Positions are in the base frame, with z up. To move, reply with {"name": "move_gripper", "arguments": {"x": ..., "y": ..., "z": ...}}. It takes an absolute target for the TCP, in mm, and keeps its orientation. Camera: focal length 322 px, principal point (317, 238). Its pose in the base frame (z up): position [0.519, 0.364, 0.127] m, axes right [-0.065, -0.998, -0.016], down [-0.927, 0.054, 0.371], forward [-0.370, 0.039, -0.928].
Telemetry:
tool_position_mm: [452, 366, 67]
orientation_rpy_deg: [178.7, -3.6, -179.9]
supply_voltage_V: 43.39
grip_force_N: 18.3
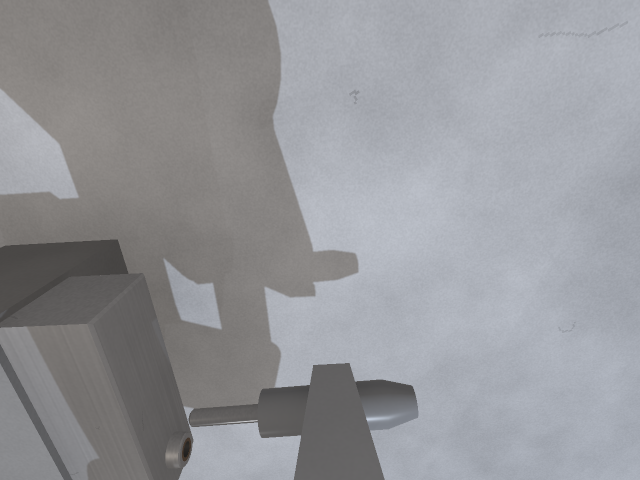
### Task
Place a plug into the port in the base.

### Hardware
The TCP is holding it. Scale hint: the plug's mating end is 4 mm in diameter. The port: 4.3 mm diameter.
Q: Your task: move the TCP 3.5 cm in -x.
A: {"name": "move_gripper", "arguments": {"x": 417, "y": 366, "z": 67}}

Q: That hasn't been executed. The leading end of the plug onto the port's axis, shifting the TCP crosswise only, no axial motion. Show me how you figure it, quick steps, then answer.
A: Now at [452, 366, 67]
Move by [-26, 0, -10]
x: 452 - 26 = 426
y: 366 + 0 = 366
z: 67 - 10 = 57
Answer: {"name": "move_gripper", "arguments": {"x": 426, "y": 366, "z": 57}}
